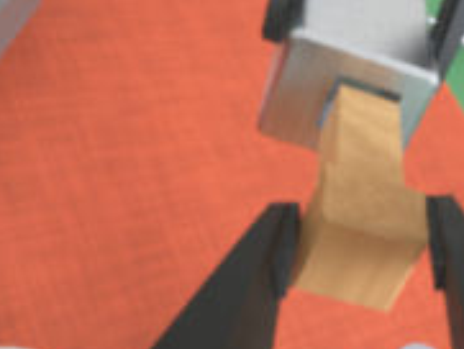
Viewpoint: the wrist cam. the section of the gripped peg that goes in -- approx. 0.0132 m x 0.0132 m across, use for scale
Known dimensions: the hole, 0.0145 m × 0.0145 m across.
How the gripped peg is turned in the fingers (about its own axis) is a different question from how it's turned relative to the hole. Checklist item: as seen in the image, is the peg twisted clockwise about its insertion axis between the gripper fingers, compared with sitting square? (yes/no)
Yes

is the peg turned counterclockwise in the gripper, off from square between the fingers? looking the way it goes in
no

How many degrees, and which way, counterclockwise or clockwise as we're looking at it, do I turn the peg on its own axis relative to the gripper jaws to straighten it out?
24 degrees counterclockwise
